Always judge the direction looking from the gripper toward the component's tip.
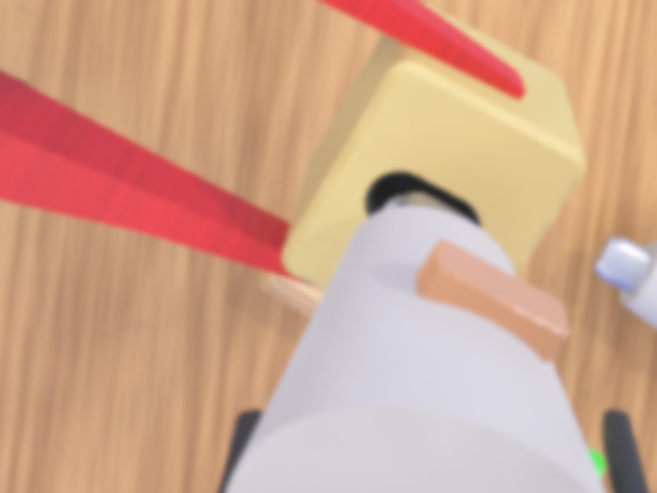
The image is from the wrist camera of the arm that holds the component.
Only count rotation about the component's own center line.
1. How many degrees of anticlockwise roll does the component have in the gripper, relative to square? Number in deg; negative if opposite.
-31
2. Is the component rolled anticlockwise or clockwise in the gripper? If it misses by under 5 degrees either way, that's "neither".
Clockwise
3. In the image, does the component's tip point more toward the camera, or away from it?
Away
